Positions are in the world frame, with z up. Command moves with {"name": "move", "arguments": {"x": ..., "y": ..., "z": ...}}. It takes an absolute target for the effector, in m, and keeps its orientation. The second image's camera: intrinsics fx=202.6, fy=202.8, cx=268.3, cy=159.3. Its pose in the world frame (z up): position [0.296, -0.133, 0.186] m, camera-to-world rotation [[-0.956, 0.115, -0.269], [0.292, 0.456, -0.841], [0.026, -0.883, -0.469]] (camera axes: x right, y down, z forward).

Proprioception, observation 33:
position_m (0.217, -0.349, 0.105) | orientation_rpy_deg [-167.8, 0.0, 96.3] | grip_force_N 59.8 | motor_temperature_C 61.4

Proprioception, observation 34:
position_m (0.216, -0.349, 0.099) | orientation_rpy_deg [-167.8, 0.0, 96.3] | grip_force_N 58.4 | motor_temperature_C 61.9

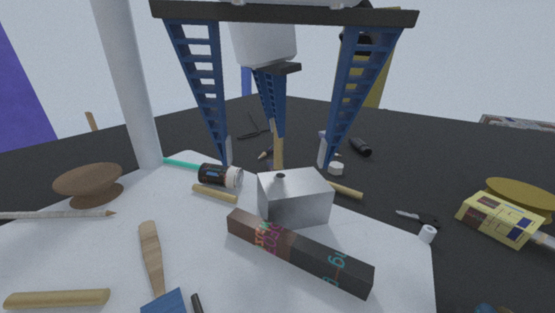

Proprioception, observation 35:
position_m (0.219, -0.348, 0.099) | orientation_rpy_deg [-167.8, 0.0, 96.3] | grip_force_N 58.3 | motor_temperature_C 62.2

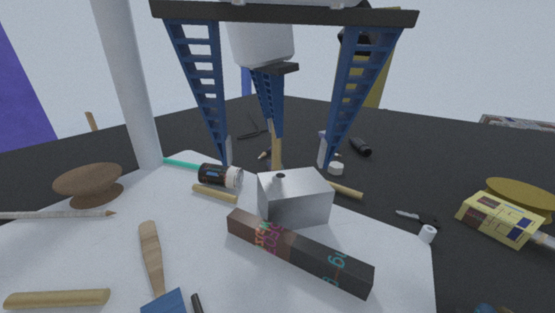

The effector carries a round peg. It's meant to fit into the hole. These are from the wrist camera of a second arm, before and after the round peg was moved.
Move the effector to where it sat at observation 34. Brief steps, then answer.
Now at (0.219, -0.348, 0.099)
Move by (-0.003, -0.001, 0.000)
x: 0.219 - 0.003 = 0.216
y: -0.348 - 0.001 = -0.349
z: 0.099 + 0.000 = 0.099
Final answer: {"name": "move", "arguments": {"x": 0.216, "y": -0.349, "z": 0.099}}

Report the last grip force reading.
58.3 N
